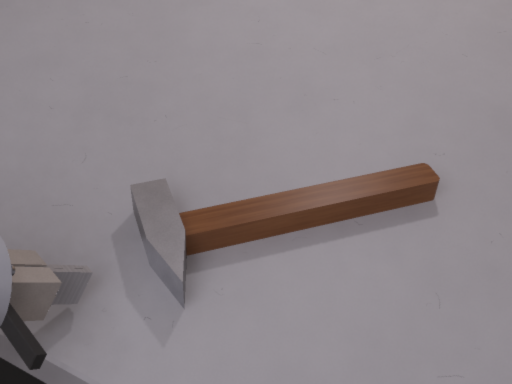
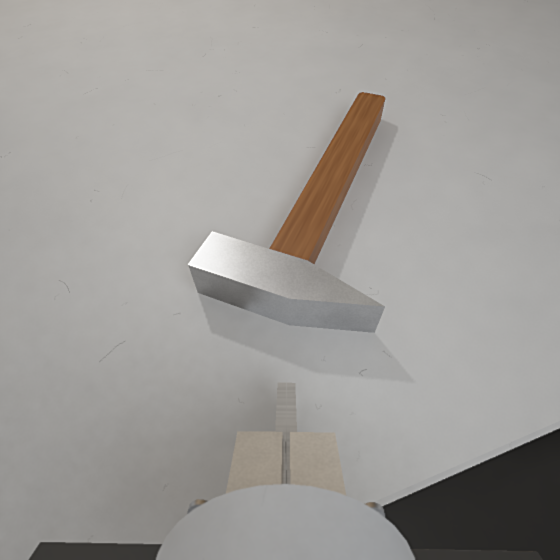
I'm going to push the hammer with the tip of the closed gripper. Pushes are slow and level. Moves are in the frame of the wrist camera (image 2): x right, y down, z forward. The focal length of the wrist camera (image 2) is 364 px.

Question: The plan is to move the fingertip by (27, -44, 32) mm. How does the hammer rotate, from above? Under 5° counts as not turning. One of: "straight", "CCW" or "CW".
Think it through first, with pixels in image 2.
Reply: The push goes from (286, 405) to (343, 287).
In image 2, it goes mostly up.
The center of mass is at (279, 267).
The push's line passes right of the center of mass.
Pushing up, right of the center of mass, turns it counterclockwise.
Answer: CCW
